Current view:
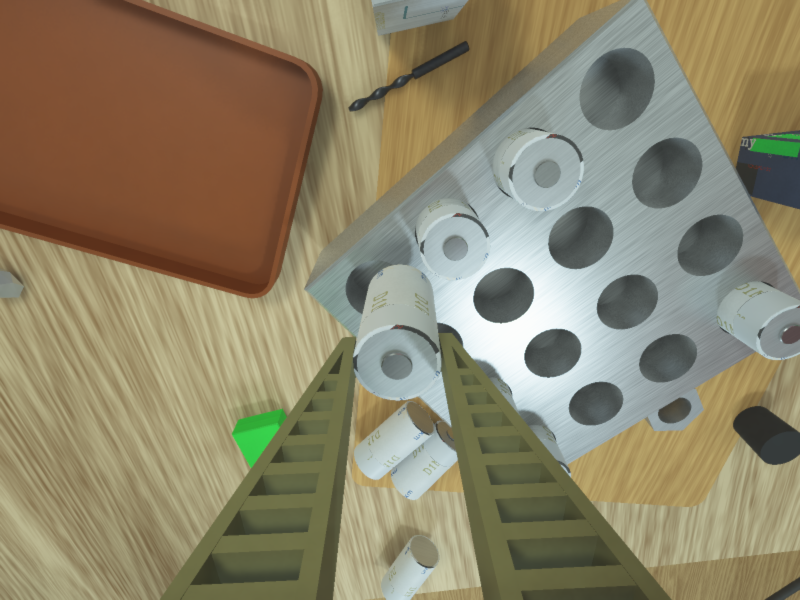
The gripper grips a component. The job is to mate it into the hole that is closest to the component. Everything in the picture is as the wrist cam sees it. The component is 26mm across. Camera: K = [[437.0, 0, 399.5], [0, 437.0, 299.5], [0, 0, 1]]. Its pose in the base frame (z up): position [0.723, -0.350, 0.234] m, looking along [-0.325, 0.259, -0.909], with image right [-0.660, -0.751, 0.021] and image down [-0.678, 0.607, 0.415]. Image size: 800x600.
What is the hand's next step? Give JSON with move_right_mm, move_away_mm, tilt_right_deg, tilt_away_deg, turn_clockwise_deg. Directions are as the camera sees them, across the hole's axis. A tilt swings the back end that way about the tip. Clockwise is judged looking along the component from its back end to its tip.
{"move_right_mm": -9.9, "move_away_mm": 6.2, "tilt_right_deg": 2, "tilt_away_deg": 0, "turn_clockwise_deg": 0}
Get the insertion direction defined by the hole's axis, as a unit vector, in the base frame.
[0.00, 0.00, -1.00]
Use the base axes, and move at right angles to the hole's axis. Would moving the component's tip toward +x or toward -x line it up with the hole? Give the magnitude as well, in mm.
2.1 mm +x
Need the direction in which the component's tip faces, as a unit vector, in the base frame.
[-0.03, -0.03, -1.00]
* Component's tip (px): (400, 295)
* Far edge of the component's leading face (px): (399, 324)
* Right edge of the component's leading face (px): (433, 296)
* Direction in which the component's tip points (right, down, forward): [0.02, -0.41, 0.91]
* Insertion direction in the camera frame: [-0.02, -0.42, 0.91]
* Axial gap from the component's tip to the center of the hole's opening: 19.6 mm
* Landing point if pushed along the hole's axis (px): (399, 277)
